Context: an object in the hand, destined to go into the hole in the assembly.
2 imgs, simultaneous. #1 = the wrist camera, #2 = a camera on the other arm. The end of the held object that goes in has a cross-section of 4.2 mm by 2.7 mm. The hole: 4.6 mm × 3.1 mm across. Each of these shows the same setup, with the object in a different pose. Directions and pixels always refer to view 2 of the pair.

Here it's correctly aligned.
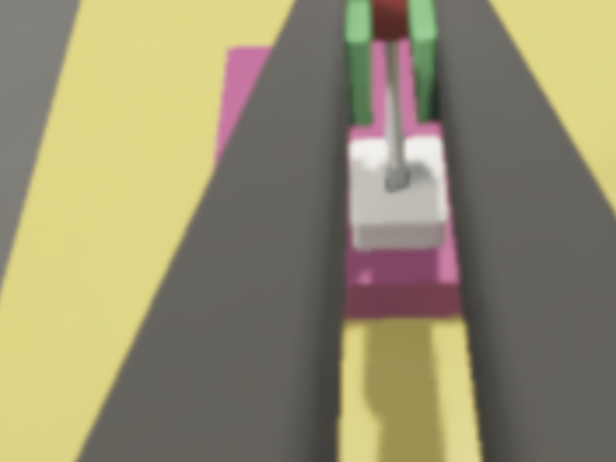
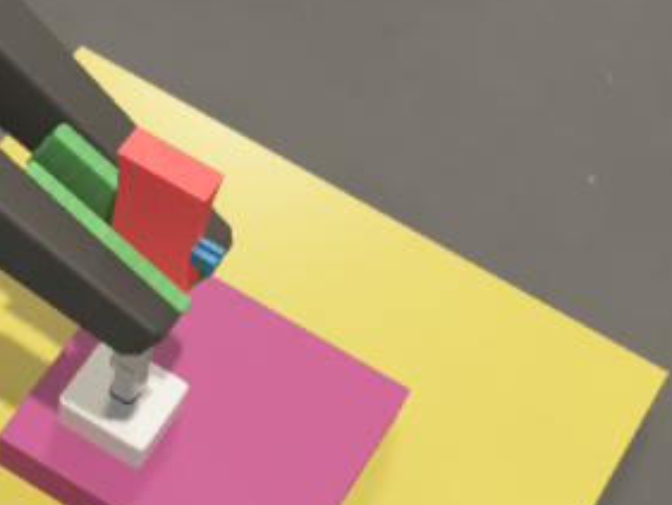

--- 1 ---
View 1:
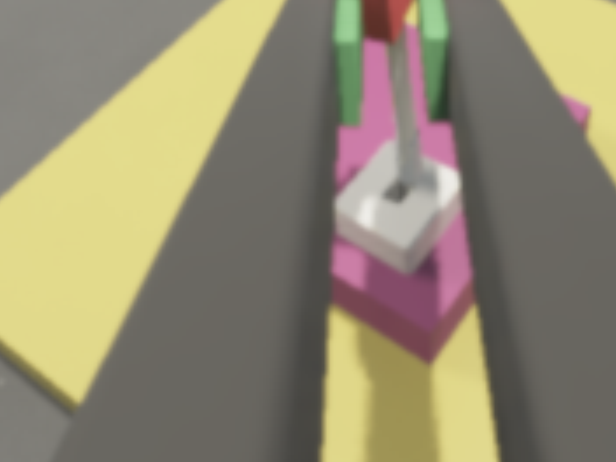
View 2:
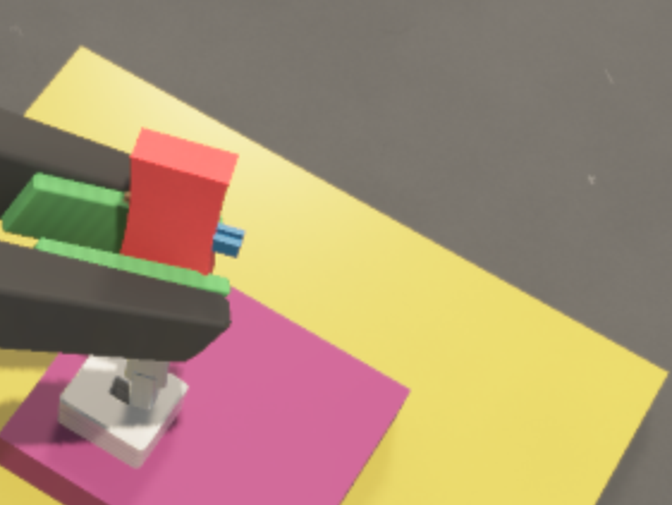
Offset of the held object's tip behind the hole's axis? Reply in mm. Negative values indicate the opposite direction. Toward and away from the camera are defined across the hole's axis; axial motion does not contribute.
-1
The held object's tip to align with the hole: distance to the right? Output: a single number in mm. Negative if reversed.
-3
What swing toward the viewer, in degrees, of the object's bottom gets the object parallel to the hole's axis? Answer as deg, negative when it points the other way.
-2

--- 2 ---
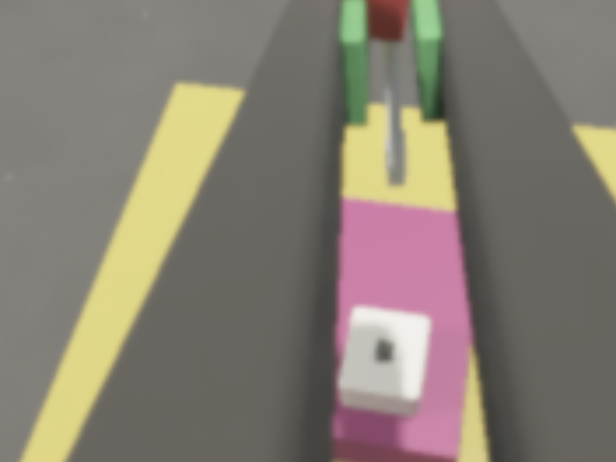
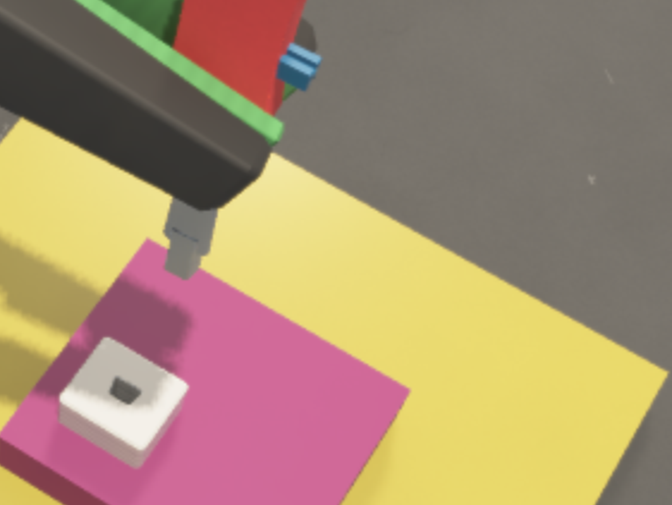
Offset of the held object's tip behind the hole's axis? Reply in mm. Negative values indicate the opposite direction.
-4
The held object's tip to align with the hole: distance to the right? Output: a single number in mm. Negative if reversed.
-4
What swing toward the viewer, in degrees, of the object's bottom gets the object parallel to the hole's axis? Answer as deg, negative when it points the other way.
0

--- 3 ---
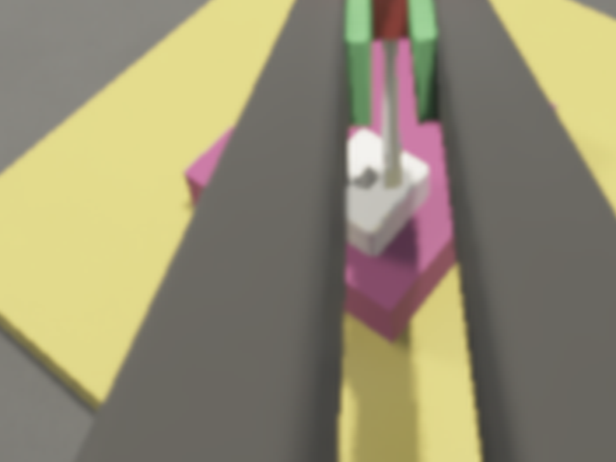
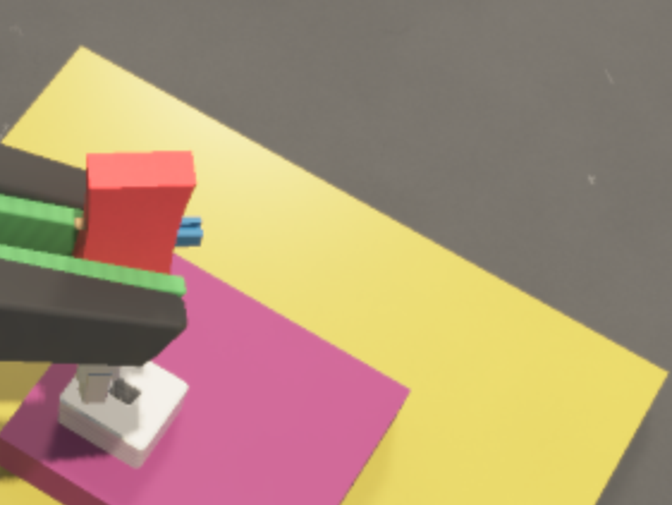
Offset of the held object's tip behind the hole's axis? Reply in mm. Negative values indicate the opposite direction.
-5
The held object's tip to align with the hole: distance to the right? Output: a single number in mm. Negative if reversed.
4
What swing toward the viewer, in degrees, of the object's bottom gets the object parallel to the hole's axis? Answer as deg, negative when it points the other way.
1
